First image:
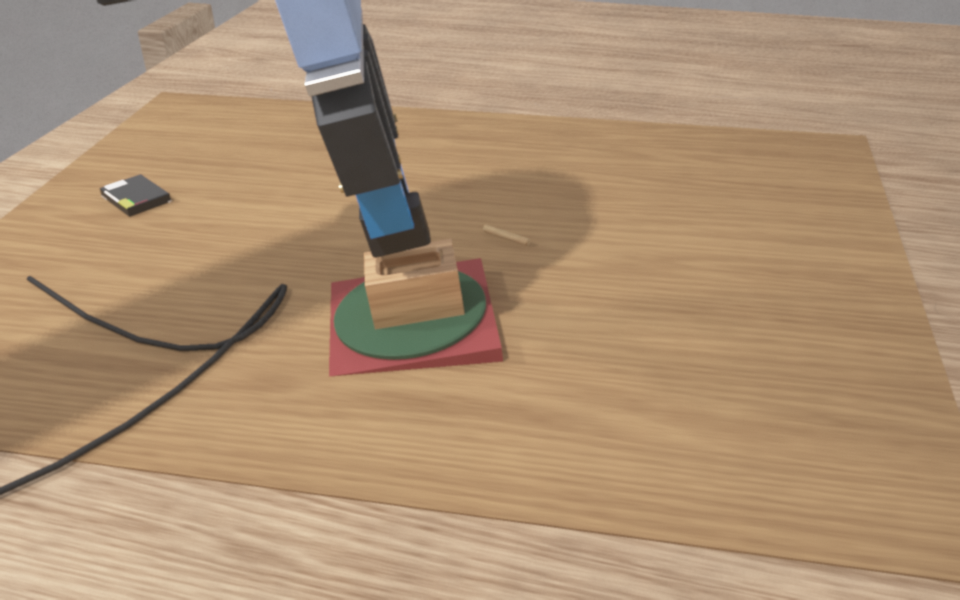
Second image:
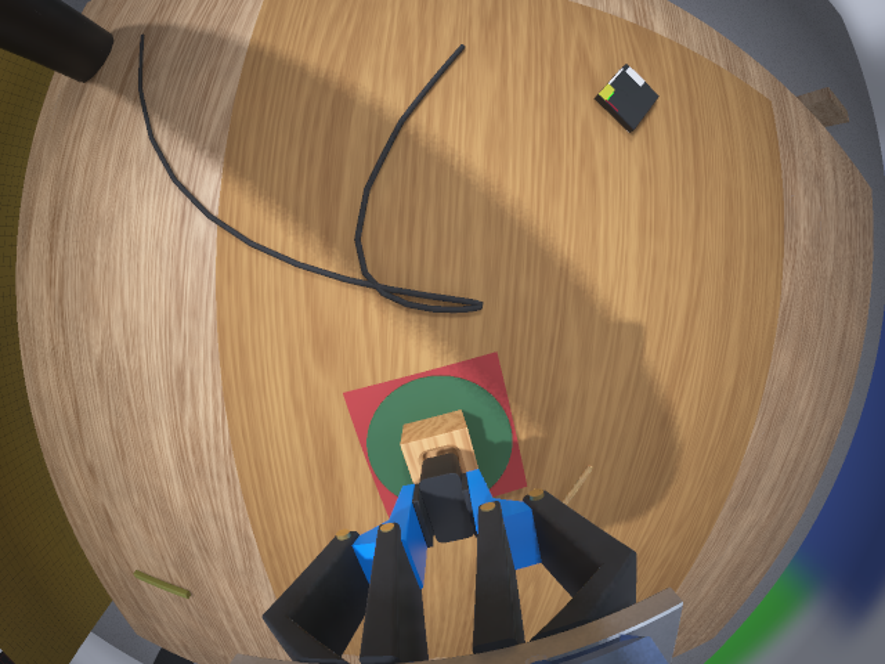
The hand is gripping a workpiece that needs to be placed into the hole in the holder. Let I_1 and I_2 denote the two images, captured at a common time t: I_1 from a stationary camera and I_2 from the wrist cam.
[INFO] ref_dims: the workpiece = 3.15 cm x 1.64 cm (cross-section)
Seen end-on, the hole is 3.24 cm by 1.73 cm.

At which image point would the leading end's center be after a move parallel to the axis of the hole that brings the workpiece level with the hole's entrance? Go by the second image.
[445, 474]

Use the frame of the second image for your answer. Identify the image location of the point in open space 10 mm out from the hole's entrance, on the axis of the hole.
[447, 489]

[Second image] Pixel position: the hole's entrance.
[446, 479]

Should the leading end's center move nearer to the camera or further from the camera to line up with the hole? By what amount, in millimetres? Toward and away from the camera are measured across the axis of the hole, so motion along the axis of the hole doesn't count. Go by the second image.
2.5 mm further

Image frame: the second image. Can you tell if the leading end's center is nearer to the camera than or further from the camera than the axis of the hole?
nearer

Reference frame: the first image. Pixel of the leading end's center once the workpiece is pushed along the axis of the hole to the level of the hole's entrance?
[404, 261]

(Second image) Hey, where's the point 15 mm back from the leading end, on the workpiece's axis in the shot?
[447, 500]

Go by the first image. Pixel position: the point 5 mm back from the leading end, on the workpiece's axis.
[398, 235]

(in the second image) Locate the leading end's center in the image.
[446, 485]

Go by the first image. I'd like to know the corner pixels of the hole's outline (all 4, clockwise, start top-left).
[378, 257], [438, 247], [441, 264], [379, 274]

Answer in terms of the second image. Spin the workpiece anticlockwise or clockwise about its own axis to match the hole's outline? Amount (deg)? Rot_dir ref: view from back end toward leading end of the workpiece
0.8 deg anticlockwise

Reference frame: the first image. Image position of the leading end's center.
[401, 243]

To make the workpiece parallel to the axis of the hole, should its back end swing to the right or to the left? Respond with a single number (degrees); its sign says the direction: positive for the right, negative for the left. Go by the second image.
2.2

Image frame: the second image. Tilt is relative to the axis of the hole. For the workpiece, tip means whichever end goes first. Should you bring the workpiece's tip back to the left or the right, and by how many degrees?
The left, 2.2°

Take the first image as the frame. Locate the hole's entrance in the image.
[409, 260]

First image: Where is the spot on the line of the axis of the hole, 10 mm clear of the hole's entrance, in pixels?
[406, 244]

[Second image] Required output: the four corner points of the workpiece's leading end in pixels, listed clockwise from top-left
[420, 459], [456, 451], [471, 510], [438, 517]

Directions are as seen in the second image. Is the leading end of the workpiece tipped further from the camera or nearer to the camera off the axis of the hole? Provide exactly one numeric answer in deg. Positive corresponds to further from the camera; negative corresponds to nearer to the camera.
5.4

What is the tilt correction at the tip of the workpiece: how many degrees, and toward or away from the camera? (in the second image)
5.4° toward the camera
